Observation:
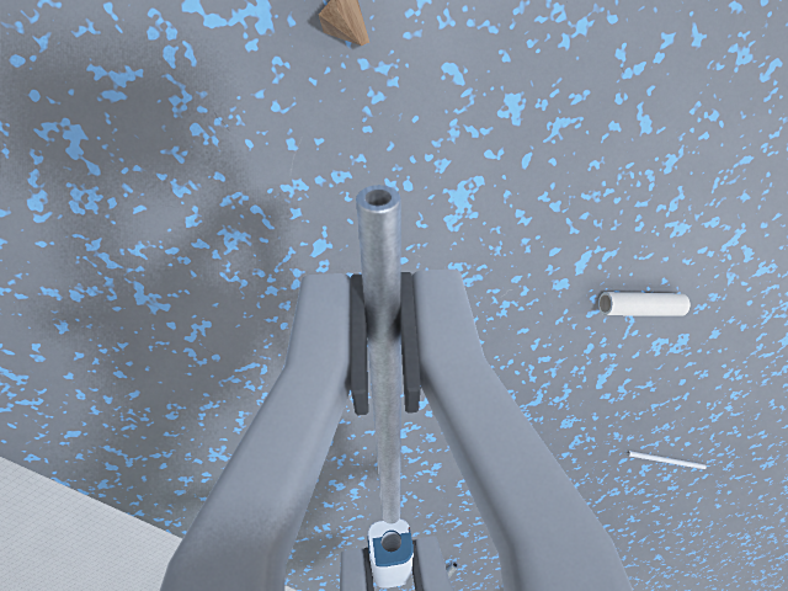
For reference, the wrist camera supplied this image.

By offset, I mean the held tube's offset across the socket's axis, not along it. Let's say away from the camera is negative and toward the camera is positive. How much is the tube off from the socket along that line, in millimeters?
-2.6 mm
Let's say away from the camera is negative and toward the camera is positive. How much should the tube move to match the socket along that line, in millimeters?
+2.6 mm
